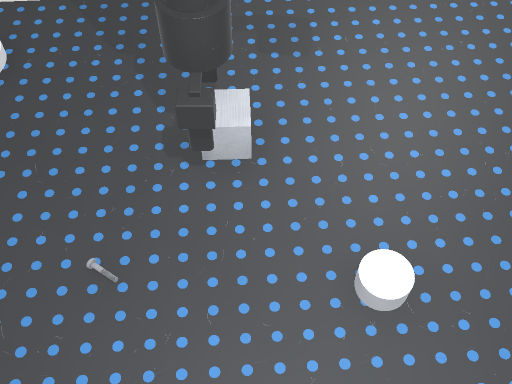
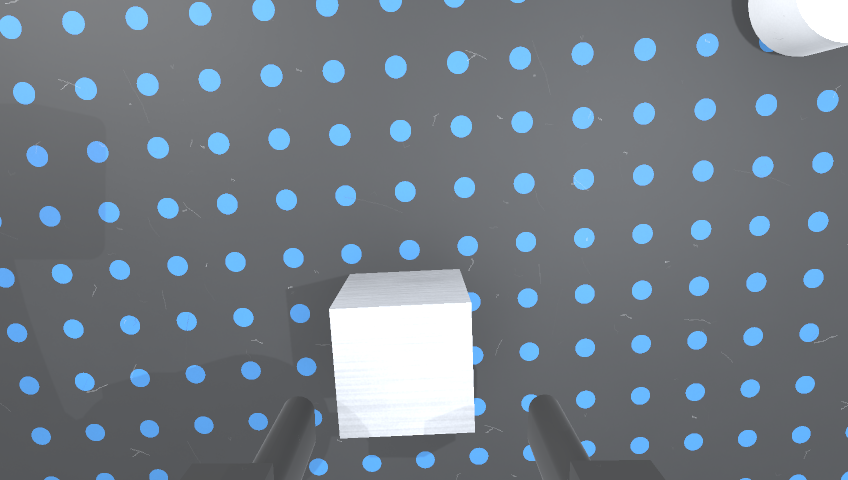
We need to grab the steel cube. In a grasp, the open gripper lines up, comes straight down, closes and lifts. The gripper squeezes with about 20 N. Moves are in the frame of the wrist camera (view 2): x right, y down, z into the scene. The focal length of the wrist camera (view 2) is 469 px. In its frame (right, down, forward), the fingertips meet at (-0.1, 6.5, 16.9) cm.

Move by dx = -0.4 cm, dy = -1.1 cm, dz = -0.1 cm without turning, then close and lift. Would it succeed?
No.
